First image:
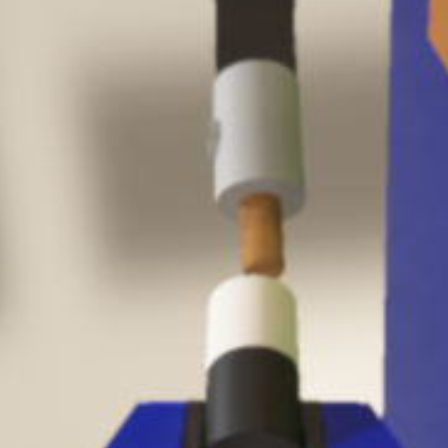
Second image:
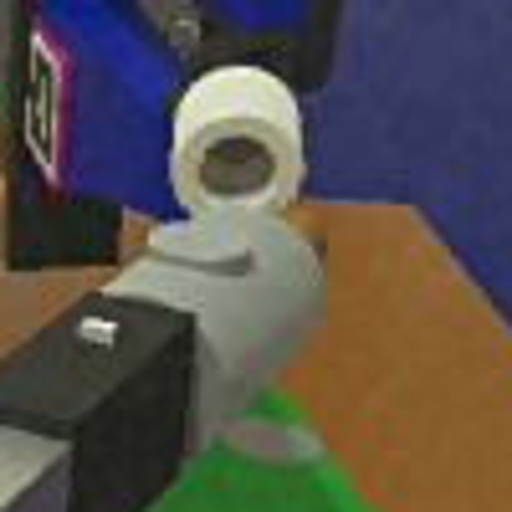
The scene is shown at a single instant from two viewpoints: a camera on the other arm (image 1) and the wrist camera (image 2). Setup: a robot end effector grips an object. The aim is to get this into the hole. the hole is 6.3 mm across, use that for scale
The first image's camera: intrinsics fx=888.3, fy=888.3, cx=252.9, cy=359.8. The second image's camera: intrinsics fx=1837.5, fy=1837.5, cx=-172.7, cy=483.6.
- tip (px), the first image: (263, 272)
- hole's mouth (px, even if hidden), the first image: (253, 305)
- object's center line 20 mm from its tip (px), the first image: (258, 148)
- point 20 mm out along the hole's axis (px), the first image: (253, 205)
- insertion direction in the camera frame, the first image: [0.00, 0.74, -0.67]
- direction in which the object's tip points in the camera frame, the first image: [0.03, 0.94, -0.35]
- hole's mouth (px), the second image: (237, 173)
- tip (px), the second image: (292, 241)
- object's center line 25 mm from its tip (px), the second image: (168, 354)
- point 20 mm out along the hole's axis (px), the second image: (238, 268)
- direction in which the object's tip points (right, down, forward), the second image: [0.53, -0.41, 0.74]
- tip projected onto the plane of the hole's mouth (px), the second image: (288, 192)
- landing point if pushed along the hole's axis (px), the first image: (264, 329)

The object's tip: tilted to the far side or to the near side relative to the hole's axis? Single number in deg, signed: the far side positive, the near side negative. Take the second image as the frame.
5.1

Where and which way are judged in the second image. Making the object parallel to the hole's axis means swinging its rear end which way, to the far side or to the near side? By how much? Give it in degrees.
far side, 5.1°

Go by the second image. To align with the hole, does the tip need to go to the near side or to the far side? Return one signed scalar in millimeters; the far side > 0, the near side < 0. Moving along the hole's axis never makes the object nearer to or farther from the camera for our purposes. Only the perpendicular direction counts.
-2.0

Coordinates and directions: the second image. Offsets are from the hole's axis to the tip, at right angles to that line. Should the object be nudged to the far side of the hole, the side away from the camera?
No

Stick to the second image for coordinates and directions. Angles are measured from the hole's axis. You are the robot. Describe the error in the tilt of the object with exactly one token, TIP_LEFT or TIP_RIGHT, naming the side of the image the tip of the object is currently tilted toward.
TIP_RIGHT

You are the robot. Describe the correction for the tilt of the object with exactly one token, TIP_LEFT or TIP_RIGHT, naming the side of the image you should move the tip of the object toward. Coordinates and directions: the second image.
TIP_LEFT

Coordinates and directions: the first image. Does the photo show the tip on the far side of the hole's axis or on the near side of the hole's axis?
far side

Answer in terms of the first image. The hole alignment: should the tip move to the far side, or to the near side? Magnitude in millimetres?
near side, 4.4 mm

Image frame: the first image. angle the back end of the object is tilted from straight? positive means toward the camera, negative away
+21.5°

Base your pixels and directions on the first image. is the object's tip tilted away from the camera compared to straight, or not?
yes
